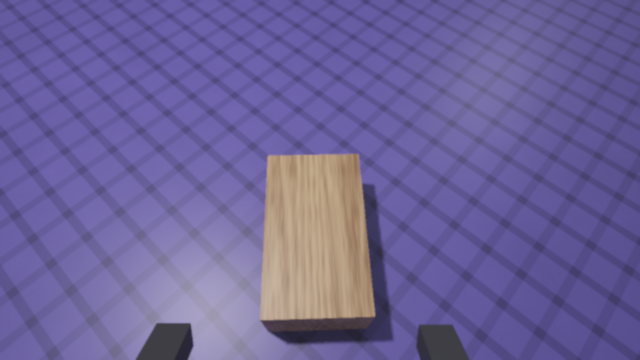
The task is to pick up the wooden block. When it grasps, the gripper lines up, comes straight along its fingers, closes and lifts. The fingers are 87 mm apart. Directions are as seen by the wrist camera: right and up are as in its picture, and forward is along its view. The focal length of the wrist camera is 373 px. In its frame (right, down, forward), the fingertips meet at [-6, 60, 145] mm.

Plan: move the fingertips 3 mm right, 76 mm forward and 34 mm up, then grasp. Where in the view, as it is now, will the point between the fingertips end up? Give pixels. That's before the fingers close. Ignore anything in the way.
[314, 222]

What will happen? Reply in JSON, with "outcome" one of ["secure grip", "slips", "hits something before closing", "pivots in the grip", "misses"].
{"outcome": "secure grip"}

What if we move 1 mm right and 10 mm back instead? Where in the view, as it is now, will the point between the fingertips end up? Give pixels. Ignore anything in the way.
[307, 345]

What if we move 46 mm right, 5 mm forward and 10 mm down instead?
[419, 354]
